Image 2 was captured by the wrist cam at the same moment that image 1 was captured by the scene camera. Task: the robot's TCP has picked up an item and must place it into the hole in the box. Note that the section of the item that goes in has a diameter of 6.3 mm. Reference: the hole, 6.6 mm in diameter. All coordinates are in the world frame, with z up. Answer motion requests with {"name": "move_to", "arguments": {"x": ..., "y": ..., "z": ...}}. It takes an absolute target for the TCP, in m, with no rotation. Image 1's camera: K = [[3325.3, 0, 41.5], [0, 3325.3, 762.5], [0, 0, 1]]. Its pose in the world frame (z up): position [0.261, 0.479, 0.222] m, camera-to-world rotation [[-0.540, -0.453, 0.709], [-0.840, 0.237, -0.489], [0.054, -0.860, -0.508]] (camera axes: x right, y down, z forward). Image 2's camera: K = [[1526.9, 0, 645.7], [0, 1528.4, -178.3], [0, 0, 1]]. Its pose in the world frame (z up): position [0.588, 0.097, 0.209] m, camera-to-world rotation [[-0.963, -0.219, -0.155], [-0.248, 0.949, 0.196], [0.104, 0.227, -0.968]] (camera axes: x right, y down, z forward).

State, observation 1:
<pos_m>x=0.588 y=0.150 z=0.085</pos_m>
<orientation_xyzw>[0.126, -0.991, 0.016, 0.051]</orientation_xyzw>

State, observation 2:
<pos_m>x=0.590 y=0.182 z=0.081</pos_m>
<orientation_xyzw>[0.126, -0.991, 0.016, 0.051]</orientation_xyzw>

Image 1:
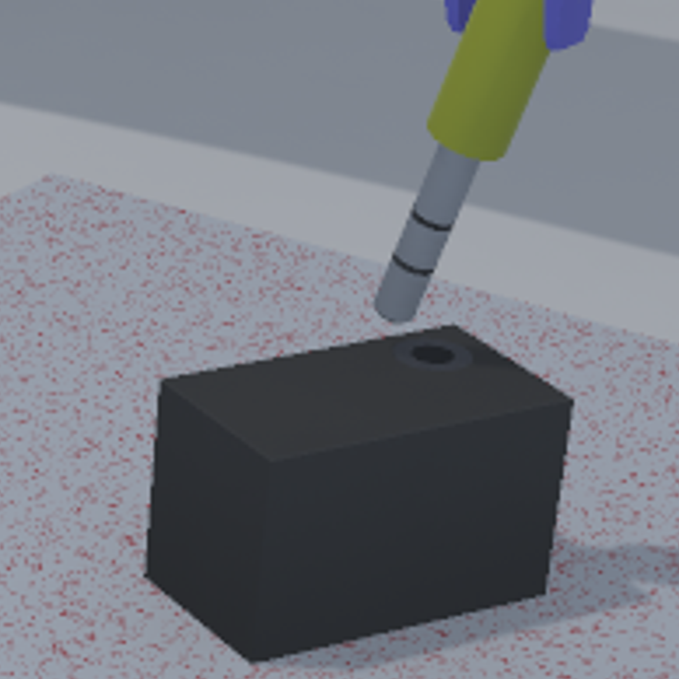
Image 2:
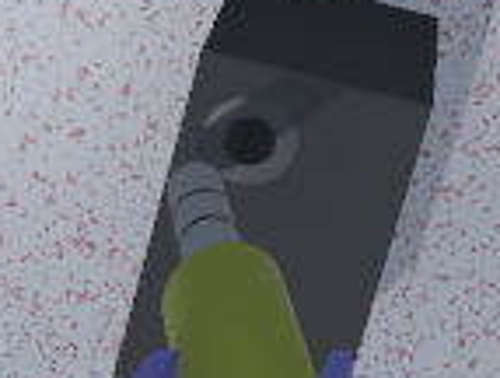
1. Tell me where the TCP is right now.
x=0.590 y=0.182 z=0.081
